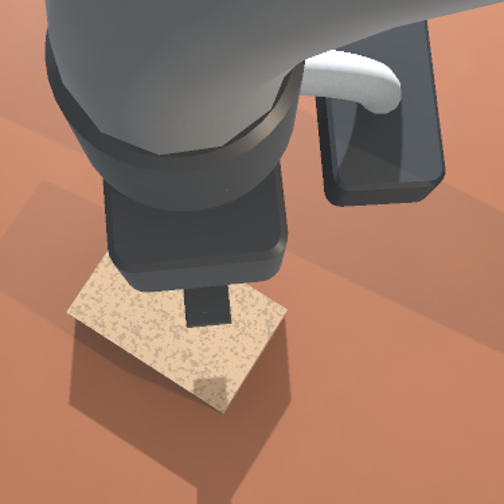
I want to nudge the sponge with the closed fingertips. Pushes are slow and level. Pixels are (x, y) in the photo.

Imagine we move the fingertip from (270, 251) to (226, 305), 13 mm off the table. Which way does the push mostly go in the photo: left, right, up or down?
down

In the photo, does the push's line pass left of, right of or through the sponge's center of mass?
Right of it

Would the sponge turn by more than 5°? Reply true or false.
true
